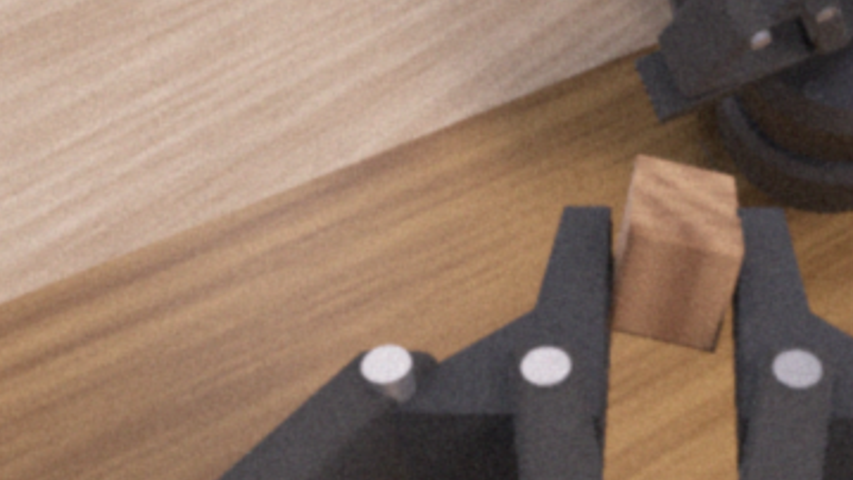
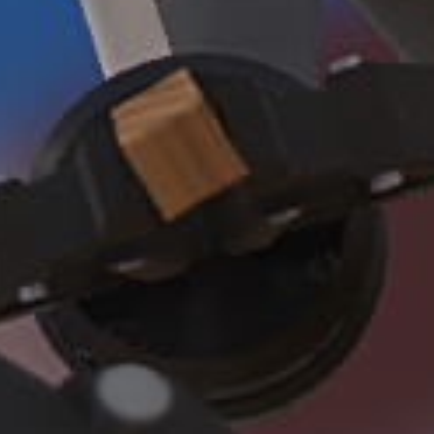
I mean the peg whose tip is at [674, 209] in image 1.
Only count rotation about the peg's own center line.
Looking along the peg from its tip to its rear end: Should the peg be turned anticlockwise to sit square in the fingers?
No
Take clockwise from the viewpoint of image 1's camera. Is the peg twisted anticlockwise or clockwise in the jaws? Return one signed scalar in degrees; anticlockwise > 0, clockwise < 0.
-13
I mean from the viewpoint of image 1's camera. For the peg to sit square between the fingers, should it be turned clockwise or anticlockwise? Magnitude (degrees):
Anticlockwise, 13 degrees
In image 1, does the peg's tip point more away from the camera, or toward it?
Away
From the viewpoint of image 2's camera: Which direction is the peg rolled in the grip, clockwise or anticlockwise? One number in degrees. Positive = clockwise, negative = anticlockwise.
-13
